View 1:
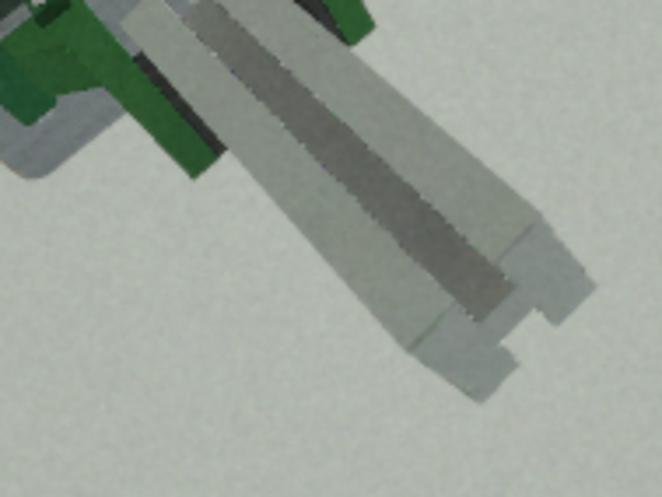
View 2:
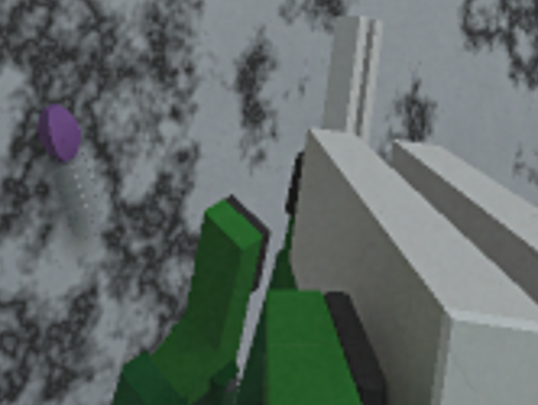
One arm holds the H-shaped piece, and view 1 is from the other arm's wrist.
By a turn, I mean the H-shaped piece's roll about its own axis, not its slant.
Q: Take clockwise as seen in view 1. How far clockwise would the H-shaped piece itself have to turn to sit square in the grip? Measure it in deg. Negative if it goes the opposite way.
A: 8
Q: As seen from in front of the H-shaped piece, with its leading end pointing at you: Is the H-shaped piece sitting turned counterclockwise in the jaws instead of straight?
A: Yes
